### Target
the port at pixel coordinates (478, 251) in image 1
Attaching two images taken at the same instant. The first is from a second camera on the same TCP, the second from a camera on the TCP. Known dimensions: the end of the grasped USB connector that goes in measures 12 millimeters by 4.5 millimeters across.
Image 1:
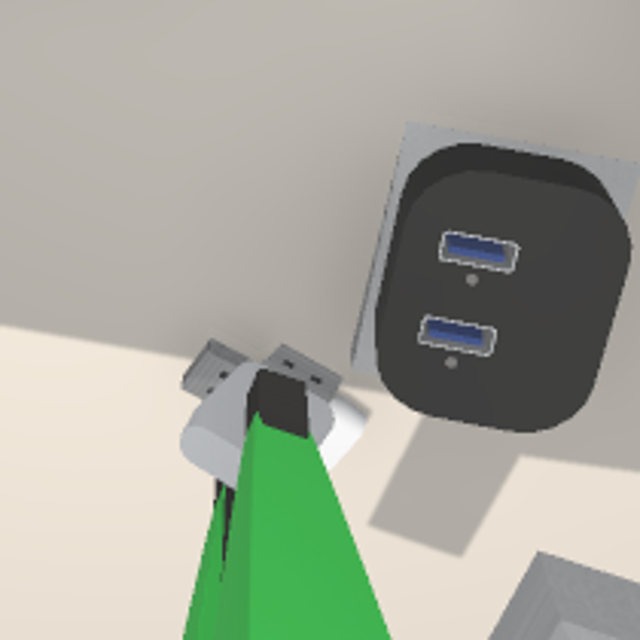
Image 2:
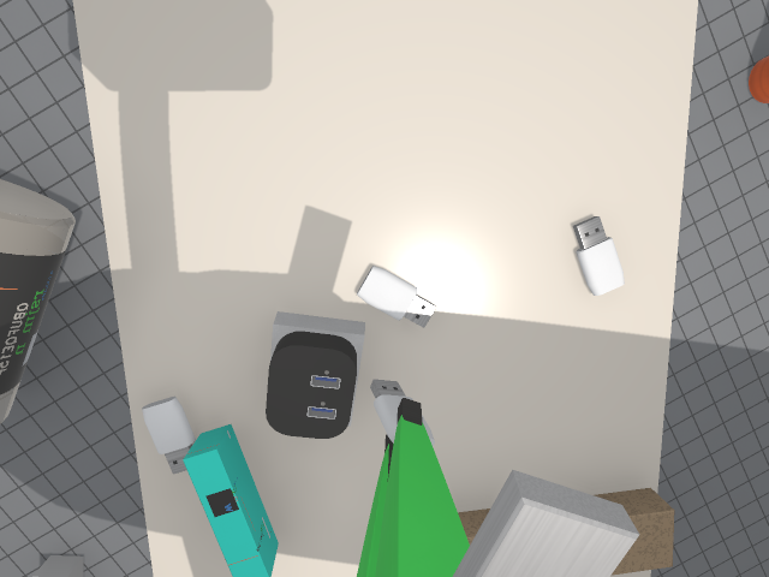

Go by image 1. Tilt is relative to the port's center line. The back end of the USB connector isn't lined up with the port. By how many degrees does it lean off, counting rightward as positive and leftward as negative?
-16°
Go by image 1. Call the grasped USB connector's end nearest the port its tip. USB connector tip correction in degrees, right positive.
-16
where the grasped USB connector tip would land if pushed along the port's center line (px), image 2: (383, 373)
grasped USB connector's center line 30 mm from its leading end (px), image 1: (243, 445)
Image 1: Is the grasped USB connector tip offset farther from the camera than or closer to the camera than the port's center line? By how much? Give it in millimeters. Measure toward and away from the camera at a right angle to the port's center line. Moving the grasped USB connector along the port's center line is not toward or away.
farther, 16 mm
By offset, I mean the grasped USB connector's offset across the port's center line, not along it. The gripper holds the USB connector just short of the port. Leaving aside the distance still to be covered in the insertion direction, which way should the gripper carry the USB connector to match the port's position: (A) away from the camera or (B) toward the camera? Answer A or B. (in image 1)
B
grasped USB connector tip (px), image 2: (383, 384)
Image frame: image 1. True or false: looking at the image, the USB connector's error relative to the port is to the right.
False
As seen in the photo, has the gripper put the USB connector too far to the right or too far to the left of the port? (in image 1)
It has put it too far to the left.
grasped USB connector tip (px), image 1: (308, 370)
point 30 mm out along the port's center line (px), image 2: (315, 458)
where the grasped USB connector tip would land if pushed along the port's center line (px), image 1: (309, 345)
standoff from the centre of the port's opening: 8 mm
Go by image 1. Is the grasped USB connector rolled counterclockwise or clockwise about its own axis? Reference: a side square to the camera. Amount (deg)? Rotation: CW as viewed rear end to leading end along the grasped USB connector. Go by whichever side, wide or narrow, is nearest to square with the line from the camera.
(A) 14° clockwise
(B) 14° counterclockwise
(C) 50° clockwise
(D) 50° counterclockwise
B
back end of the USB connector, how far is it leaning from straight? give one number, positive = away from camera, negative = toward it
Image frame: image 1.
-9°
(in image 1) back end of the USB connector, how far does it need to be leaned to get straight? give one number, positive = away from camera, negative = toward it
+9°
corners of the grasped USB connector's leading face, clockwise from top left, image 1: (282, 342), (344, 376), (334, 398), (273, 363)
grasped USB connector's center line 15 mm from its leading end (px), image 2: (395, 406)
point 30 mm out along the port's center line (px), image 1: (499, 337)
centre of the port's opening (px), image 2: (321, 412)
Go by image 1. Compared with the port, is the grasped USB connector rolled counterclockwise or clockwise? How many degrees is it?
clockwise, 11°
